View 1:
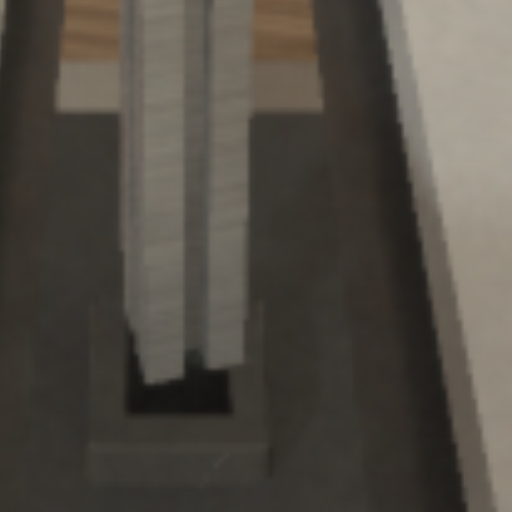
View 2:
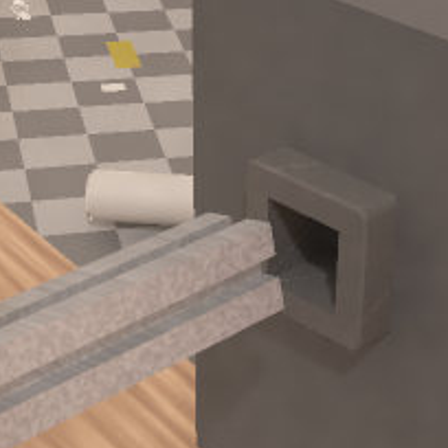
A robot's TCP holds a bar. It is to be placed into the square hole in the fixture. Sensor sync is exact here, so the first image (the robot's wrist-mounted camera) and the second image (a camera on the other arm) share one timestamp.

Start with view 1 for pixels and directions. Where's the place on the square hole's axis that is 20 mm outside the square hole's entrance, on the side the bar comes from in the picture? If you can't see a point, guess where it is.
x=178, y=229

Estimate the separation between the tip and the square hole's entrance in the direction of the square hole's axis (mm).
8.5 mm

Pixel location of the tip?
x=182, y=332

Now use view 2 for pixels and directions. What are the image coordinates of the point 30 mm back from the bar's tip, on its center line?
x=25, y=363

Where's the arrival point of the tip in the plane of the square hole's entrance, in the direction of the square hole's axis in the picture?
x=299, y=234

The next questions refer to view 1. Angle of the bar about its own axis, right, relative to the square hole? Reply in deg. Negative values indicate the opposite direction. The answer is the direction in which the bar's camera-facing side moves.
14

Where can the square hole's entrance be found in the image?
x=178, y=367

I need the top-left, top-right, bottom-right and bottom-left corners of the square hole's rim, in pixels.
x=126, y=323, x=229, y=323, x=233, y=415, x=123, y=415

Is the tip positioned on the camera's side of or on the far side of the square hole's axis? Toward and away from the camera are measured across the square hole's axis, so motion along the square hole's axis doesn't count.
camera's side

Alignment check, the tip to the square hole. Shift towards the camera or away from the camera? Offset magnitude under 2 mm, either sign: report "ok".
away

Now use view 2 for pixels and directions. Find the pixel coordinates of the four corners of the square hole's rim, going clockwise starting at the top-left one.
x=268, y=197, x=339, y=231, x=334, y=316, x=266, y=280

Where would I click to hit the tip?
x=246, y=259

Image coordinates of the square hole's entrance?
x=301, y=256

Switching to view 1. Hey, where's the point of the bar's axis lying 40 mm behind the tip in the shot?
x=183, y=26

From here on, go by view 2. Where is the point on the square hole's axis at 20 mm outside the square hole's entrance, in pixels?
x=171, y=319

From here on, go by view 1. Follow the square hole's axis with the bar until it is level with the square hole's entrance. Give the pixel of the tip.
x=182, y=390
